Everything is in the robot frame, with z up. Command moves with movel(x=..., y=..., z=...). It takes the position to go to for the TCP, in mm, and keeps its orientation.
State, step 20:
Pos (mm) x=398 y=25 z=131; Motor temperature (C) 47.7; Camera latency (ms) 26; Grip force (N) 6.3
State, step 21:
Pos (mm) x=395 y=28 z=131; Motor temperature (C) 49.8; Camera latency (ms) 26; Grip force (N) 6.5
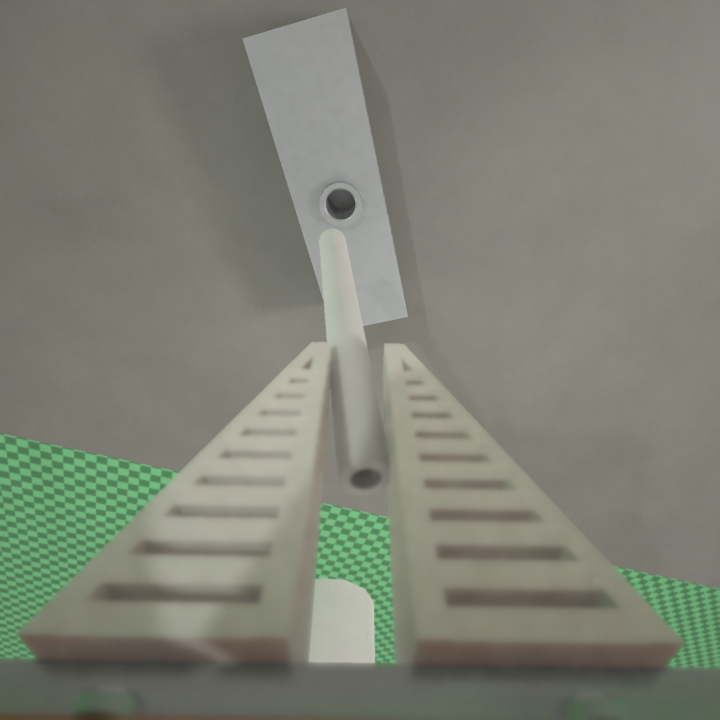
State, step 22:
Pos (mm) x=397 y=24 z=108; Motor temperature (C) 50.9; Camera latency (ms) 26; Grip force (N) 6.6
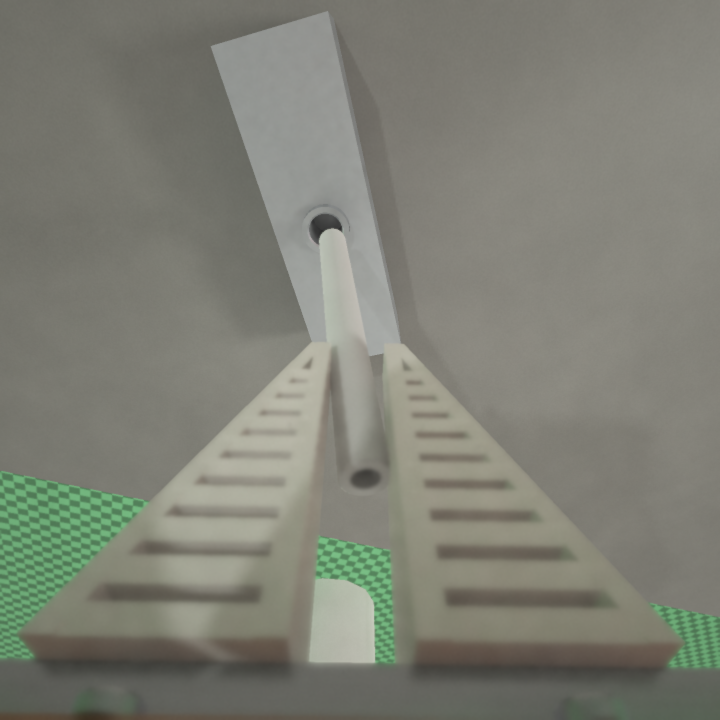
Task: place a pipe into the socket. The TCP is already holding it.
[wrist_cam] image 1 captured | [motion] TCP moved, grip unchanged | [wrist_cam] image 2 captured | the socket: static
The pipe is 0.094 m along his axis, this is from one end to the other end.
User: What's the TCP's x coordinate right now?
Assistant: 397 mm
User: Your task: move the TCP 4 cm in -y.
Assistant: movel(x=397, y=-16, z=108)
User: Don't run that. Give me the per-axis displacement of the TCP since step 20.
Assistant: x=-1 y=-1 z=-23
